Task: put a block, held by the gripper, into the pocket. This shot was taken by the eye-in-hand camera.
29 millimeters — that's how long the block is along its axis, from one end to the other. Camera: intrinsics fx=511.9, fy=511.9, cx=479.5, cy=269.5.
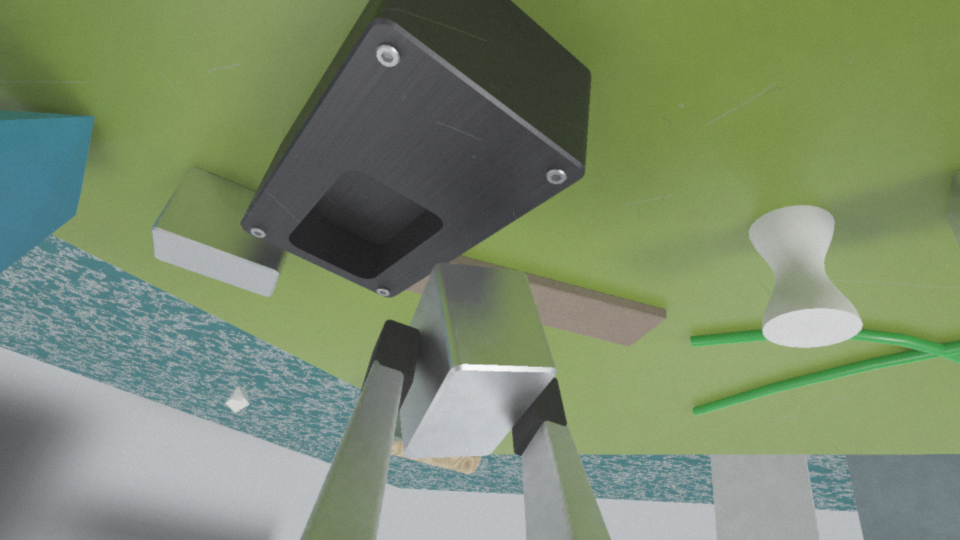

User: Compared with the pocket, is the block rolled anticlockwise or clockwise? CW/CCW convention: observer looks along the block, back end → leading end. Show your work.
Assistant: Across its leading end, its midline runs from (414, 315) to (495, 321)
Matched to the pocket, that would run from (420, 307) to (489, 328)
So it's rolled about 17° anticlockwise
Final answer: anticlockwise
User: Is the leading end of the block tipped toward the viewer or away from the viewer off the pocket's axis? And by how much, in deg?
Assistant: 14° away
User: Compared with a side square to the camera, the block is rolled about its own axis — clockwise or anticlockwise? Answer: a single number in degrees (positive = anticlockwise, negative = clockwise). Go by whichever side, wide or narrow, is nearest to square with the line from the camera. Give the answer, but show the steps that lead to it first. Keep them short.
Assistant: Across its leading end, its midline runs from (414, 315) to (495, 321)
Square to the camera, that would run from (414, 326) to (498, 310)
So it's rolled about 24° clockwise
Final answer: -24
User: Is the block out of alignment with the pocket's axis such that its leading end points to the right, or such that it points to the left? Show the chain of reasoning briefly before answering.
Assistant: Leading end at (456, 318)
20 mm back along its center line: (468, 384)
If it were straight, that would be at (441, 389)
The difference has a component of 22.6 px to the right
At about 4.04 px/mm, that's 22.6 / 4.04 = 5.6 mm
Its back end leans asin(5.6 / 20) = 16° that way, so its leading end points to the left
Final answer: left
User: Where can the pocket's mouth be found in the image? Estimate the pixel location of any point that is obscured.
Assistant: (360, 232)
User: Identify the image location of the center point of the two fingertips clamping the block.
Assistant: (466, 366)
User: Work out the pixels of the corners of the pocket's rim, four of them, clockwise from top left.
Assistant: (349, 164), (450, 222), (368, 282), (283, 241)
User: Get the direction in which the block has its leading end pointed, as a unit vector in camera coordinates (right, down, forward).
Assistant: [-0.18, -0.74, 0.65]
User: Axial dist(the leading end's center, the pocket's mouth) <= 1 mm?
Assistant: no
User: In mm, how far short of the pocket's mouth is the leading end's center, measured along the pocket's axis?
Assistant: 19.4 mm
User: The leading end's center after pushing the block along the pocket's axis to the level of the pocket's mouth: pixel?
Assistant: (468, 258)
